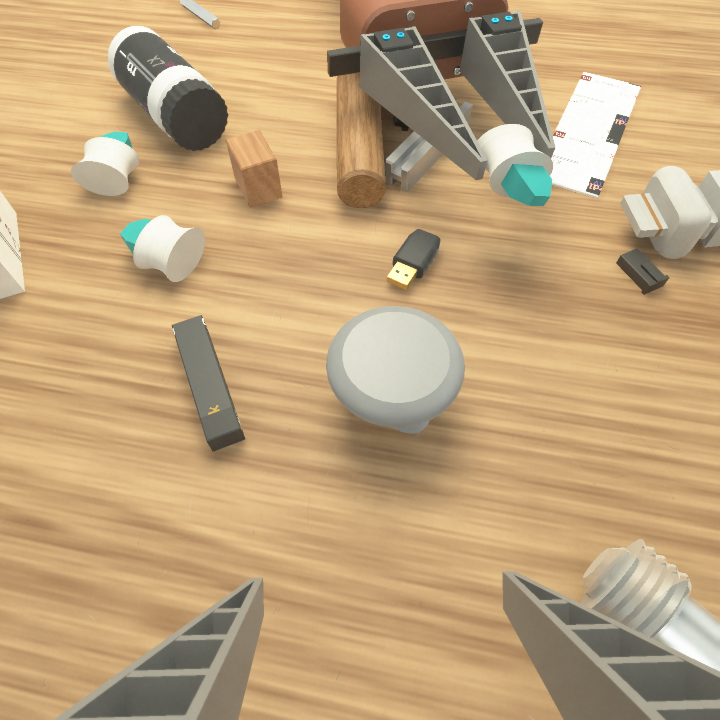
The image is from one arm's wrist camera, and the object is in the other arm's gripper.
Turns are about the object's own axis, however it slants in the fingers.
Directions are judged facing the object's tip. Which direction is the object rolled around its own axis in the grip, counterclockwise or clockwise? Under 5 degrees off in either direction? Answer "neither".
Clockwise
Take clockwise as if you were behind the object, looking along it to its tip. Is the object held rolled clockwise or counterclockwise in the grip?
Counterclockwise
